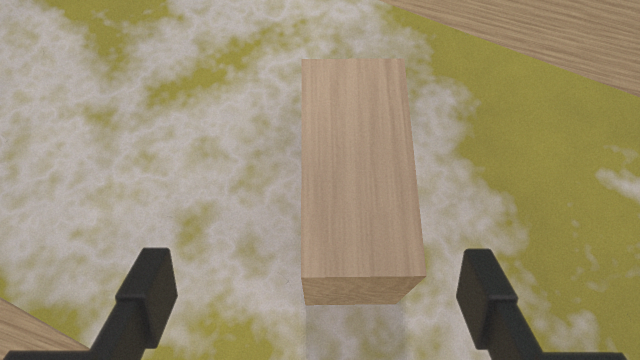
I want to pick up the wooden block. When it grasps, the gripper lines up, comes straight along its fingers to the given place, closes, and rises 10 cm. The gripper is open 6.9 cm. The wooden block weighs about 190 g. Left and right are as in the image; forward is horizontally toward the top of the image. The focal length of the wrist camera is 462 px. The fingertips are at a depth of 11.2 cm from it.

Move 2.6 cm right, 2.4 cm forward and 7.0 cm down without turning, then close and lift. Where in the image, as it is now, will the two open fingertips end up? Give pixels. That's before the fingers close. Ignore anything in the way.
[295, 248] and [466, 248]

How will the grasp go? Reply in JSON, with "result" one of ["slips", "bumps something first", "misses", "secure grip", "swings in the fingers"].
{"result": "secure grip"}

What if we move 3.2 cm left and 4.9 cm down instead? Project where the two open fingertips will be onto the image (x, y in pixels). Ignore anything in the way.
[121, 302] and [324, 302]

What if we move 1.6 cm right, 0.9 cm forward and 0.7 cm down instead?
[247, 242] and [507, 243]

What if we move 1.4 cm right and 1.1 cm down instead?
[237, 282] and [499, 283]

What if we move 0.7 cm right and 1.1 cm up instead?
[189, 261] and [503, 262]
